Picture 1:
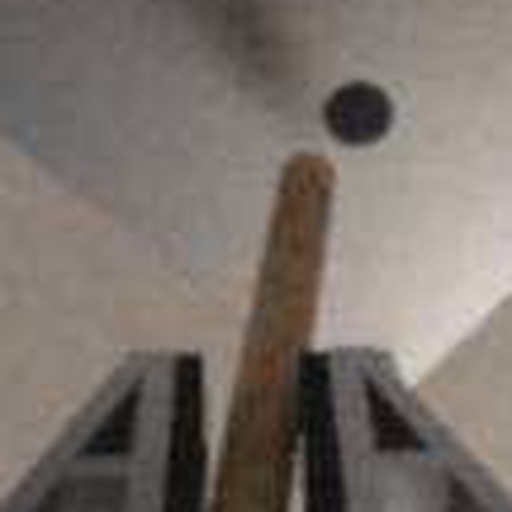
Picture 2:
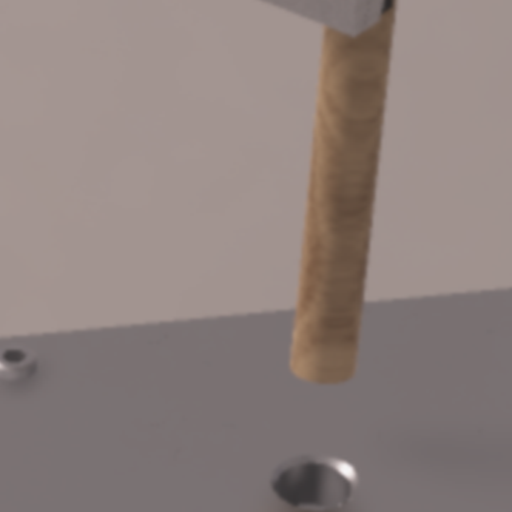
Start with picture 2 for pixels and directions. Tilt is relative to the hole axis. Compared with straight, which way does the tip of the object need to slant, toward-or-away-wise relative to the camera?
Away from the camera

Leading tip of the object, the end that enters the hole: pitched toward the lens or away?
Toward the lens

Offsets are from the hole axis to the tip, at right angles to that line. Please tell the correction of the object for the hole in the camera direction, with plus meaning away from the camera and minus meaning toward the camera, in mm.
-7 mm

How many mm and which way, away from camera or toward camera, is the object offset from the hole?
7 mm away from the camera.

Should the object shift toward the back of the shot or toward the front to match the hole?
Toward the front
